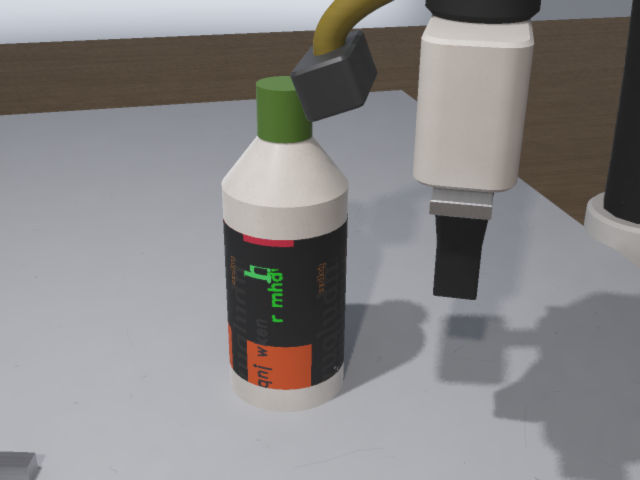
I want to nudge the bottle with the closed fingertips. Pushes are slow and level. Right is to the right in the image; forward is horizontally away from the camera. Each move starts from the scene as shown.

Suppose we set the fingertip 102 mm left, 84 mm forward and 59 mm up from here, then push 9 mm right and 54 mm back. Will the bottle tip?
Yes

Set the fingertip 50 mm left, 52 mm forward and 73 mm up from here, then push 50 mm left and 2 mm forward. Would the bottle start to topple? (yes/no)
yes
